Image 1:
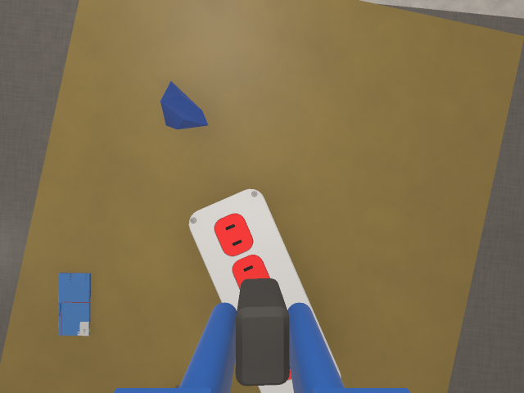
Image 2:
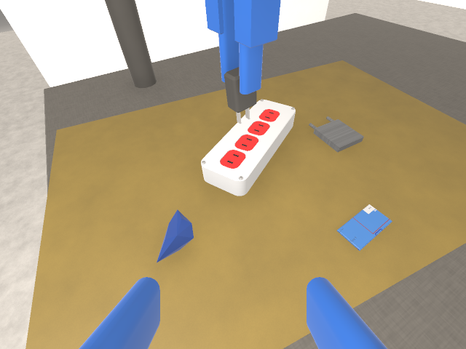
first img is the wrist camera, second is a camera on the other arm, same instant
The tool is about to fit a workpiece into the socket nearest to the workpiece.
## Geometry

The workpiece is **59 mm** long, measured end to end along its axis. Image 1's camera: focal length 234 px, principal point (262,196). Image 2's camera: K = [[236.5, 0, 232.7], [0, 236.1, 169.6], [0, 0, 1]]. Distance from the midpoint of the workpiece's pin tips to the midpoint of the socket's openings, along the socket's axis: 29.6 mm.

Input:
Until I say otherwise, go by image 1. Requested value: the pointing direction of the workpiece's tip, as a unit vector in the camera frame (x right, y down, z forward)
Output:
[-0.04, 0.04, 1.00]
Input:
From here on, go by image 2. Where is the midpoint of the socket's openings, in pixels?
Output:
(246,142)
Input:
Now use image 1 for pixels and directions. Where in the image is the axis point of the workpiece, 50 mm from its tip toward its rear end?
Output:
(261,336)
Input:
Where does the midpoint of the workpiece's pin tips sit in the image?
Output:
(258,291)
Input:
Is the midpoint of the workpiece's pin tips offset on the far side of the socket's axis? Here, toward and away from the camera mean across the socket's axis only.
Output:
no
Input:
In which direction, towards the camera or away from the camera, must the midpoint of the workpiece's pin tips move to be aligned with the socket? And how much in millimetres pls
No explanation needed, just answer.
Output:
away, 1.2 mm
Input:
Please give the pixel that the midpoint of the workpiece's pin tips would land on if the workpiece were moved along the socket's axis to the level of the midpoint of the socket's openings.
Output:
(259,275)
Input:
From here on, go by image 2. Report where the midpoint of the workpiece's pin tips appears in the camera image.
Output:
(243,120)
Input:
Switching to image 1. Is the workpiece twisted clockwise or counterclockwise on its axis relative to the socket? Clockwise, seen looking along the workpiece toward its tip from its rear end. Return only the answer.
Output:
clockwise
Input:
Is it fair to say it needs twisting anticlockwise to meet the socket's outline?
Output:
Yes
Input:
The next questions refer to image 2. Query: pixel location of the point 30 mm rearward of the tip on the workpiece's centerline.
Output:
(241,97)
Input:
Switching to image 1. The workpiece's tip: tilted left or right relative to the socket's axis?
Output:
left
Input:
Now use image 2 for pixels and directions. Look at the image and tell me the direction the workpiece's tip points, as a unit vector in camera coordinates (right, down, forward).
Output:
[0.09, 0.69, 0.72]
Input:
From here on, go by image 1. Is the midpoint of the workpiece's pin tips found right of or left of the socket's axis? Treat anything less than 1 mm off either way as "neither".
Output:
right
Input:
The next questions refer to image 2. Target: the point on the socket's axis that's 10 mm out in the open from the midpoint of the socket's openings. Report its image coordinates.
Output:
(246,135)
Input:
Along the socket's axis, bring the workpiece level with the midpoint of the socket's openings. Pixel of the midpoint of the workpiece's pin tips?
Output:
(243,140)
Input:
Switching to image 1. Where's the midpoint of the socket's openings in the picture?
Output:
(251,276)
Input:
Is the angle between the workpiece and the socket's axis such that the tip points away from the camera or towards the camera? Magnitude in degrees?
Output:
away, 3°
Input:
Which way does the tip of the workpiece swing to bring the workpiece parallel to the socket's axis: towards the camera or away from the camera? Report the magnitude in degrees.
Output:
towards, 3°
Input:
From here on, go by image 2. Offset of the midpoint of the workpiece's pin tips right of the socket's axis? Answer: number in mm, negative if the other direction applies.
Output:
-4.0
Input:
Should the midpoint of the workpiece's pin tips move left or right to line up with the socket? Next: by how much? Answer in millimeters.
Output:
right, 4.0 mm
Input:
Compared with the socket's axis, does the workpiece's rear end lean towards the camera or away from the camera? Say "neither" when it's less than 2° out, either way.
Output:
neither
